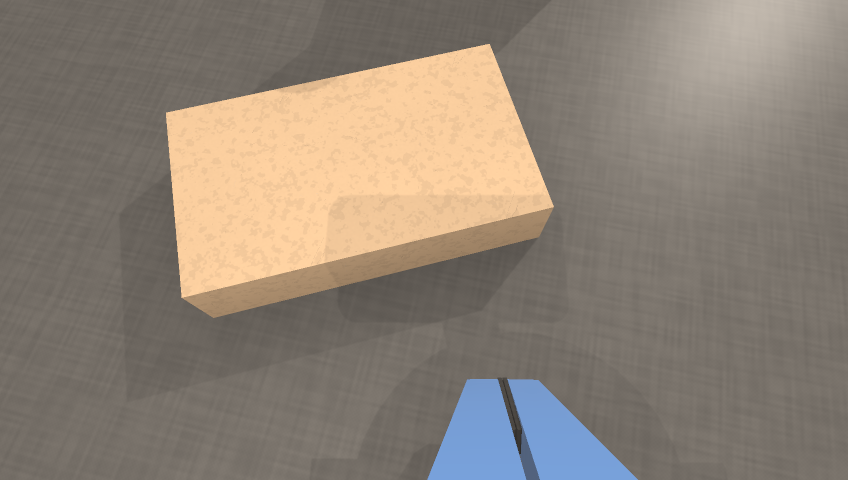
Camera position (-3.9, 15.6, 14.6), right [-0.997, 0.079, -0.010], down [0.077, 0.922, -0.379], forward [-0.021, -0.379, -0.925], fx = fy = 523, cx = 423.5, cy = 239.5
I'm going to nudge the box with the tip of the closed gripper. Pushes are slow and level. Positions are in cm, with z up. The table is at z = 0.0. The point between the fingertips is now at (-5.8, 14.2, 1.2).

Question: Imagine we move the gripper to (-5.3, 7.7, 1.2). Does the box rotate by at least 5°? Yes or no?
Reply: Yes
